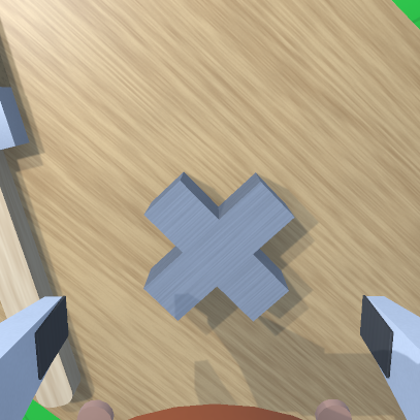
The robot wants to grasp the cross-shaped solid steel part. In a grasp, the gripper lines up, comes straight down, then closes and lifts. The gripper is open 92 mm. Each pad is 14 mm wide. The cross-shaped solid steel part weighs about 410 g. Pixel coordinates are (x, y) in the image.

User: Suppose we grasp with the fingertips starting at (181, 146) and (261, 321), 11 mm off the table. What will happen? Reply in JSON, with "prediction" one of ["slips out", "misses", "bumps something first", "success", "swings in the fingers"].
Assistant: {"prediction": "success"}
